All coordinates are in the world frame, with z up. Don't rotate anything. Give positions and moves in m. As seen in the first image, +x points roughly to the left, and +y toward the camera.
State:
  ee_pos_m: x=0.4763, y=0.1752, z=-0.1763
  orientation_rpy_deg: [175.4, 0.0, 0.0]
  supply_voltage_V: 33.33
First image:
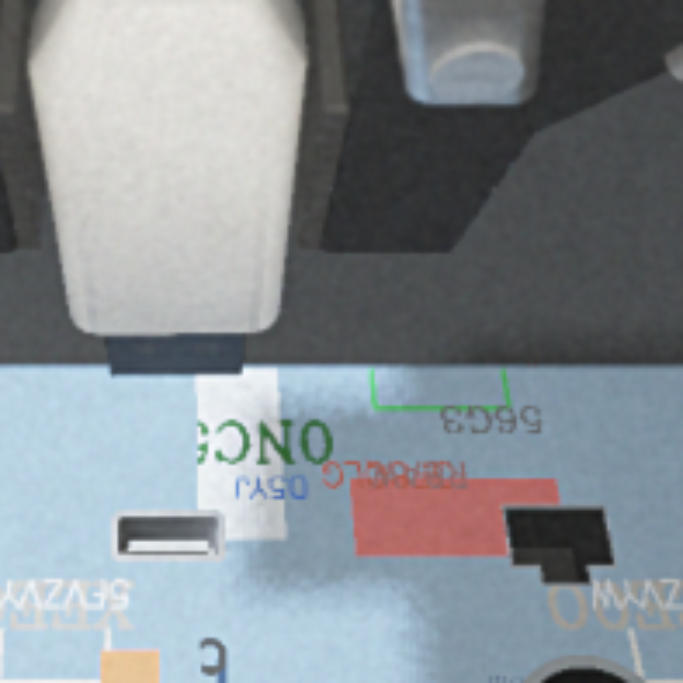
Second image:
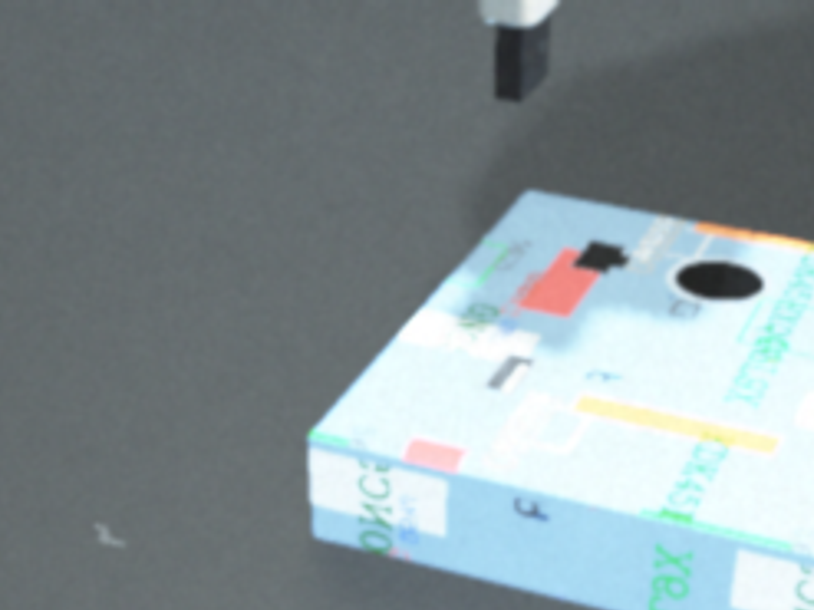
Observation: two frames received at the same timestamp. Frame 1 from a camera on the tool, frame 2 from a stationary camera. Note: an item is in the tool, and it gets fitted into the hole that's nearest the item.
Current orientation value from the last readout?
[175.4, 0.0, 0.0]

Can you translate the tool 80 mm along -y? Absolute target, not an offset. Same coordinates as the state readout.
x=0.4763, y=0.0952, z=-0.1763
